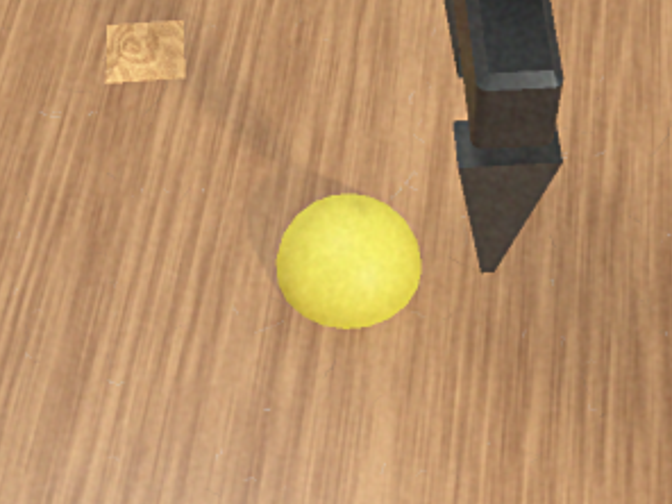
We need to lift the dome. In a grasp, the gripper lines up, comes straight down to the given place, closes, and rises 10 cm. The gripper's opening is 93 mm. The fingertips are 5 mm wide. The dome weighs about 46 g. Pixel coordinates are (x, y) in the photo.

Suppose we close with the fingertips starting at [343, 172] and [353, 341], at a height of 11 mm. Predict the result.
It's held firmly, and lifts cleanly.
